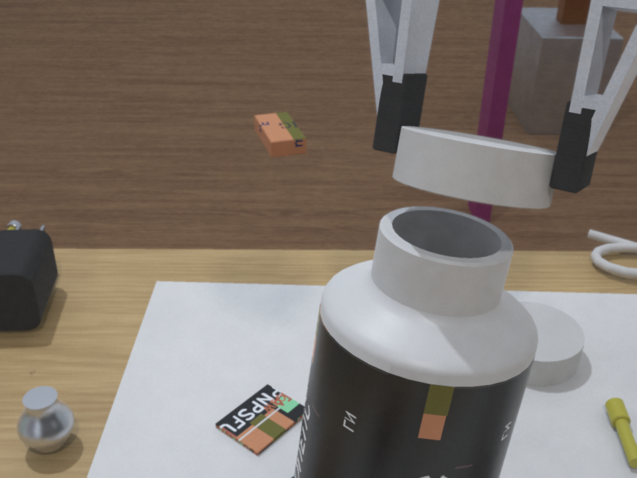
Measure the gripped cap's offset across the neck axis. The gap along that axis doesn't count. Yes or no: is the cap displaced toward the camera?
Yes

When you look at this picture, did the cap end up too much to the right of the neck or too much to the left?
right

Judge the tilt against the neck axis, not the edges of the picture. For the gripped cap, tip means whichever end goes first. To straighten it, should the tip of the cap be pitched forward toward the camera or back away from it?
The tip should be pitched back away from the camera.

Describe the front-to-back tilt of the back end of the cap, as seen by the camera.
Leaning away from the camera
